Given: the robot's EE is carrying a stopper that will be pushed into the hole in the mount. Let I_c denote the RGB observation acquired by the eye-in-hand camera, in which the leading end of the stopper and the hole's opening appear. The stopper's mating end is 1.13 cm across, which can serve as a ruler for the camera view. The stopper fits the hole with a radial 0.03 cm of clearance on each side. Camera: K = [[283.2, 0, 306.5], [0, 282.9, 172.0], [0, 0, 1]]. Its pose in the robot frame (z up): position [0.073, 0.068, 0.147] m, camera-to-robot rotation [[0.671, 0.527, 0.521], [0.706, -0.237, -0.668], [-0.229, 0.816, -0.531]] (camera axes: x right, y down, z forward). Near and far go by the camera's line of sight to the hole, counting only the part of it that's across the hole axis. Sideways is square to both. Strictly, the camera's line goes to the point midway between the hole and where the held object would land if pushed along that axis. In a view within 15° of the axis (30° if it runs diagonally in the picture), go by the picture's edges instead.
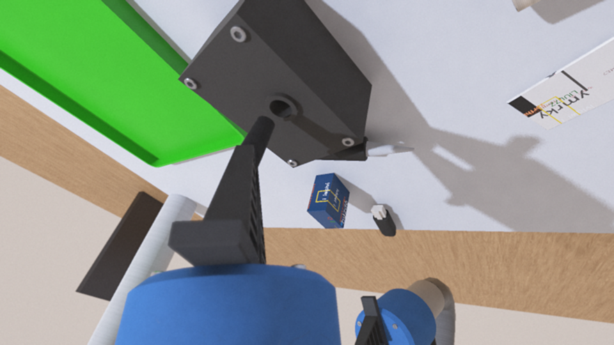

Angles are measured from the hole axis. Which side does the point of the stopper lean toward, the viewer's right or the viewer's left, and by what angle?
The viewer's right, 3°
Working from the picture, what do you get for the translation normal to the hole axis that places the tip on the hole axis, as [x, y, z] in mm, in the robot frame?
[2.9, 3.3, 0.0]
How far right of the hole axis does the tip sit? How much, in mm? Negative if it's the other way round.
-4.1
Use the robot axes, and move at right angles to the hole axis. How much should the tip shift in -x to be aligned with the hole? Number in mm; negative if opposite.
-2.9
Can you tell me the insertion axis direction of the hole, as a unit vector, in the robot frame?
[0.00, 0.00, -1.00]
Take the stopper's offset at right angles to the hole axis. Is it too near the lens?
No
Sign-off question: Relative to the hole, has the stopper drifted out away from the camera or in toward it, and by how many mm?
Out away from the camera, 1.8 mm
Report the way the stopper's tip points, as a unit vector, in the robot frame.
[0.03, 0.06, -1.00]
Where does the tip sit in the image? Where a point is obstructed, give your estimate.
[266, 122]
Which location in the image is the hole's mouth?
[280, 109]
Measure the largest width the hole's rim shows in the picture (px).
24
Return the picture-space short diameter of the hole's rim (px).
16
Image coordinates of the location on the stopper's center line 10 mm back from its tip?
[258, 138]
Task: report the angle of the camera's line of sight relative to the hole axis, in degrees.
48
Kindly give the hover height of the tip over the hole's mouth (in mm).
10.2
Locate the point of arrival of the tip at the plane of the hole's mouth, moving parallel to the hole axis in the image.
[272, 108]
